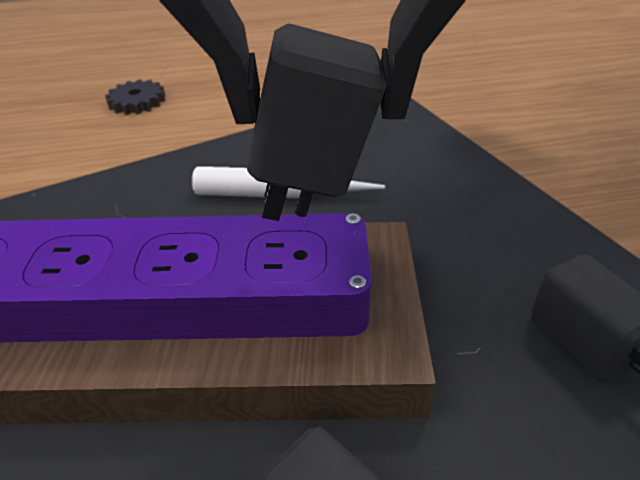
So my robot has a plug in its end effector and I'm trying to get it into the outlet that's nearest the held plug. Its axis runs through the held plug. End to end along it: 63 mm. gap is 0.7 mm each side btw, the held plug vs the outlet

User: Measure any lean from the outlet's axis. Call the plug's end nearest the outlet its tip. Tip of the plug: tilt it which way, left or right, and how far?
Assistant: 17° to the right
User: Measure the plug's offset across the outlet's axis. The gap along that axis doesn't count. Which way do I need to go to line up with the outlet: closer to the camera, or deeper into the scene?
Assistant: Deeper into the scene.
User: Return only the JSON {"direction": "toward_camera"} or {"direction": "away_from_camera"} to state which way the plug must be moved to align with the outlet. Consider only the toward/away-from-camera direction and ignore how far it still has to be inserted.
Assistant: {"direction": "away_from_camera"}
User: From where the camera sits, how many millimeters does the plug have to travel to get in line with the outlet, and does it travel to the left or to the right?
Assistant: 1.2 mm, to the left
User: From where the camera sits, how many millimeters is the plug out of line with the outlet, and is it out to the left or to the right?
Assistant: 1.2 mm, to the right
